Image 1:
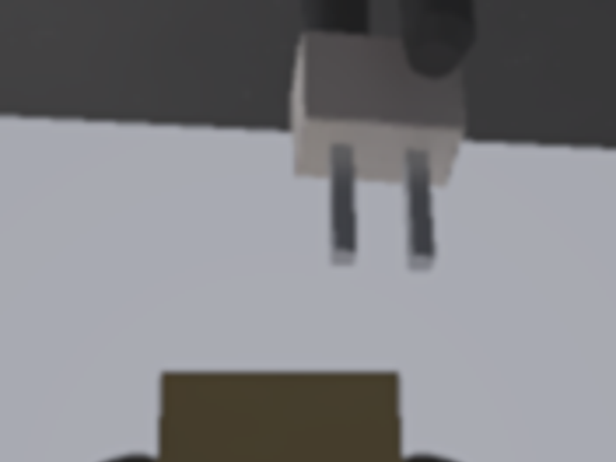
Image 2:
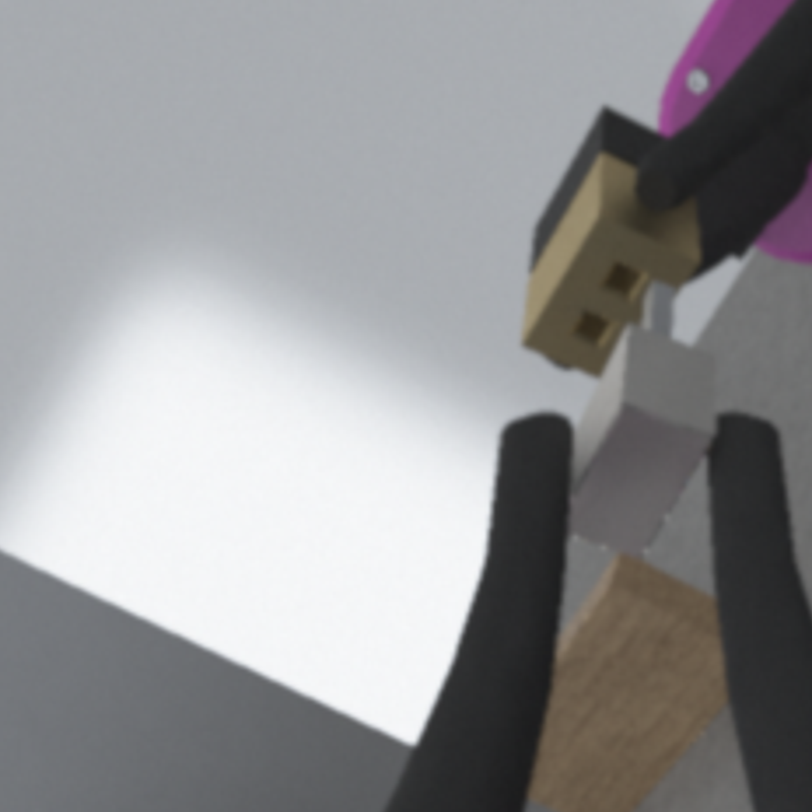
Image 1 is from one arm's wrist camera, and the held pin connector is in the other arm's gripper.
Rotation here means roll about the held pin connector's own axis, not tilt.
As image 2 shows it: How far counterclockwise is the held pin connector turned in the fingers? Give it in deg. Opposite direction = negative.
-22.6
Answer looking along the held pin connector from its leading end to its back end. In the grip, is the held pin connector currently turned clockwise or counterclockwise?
Counterclockwise
